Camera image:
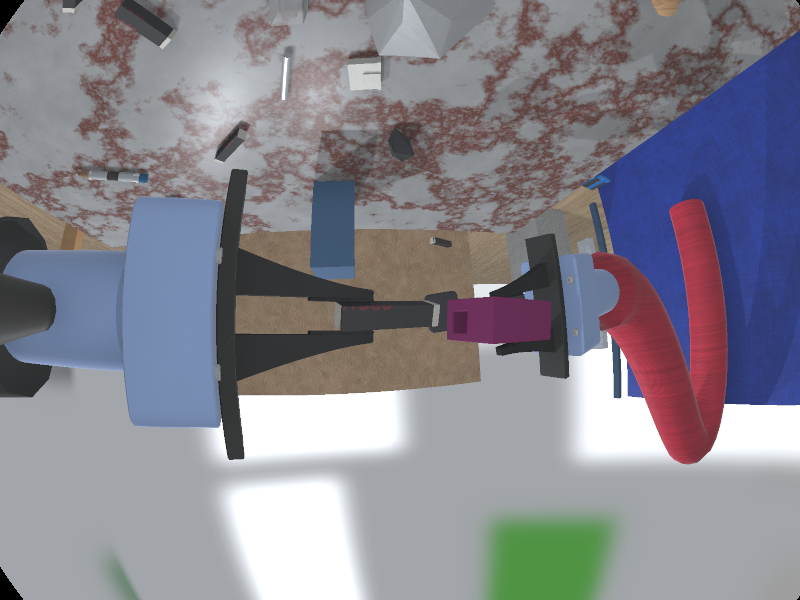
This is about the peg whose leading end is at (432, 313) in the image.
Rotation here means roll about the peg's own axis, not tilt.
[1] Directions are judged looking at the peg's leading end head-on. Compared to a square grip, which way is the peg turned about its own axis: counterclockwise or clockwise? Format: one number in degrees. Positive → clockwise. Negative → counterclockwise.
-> -13
